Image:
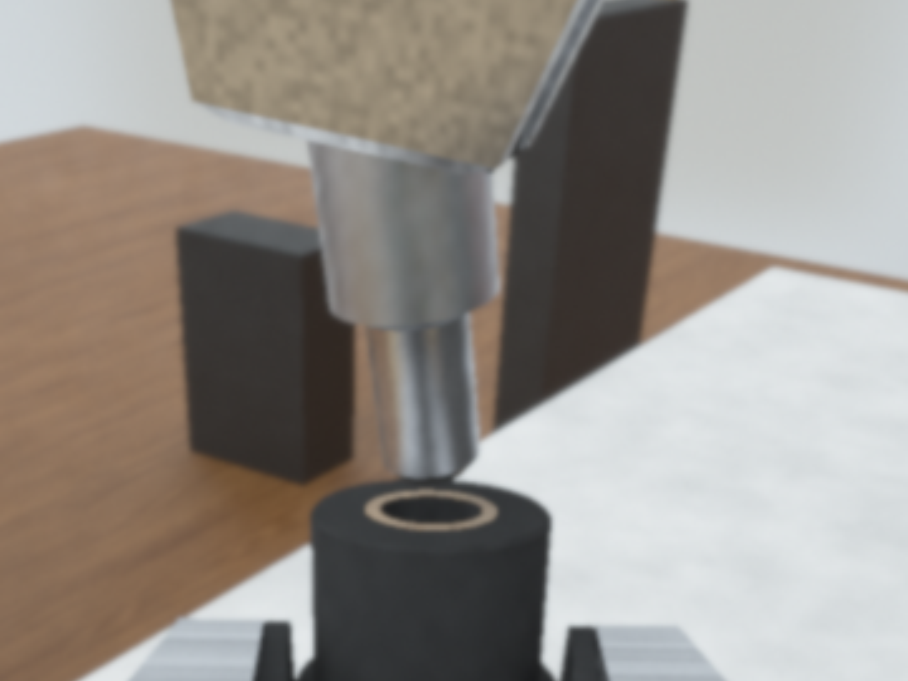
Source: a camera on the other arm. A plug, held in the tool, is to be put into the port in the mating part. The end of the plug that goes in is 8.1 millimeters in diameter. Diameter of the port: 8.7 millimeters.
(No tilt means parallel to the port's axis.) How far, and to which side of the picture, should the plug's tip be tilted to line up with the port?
7.0° to the left
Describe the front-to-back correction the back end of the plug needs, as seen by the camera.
Leaning away from the camera
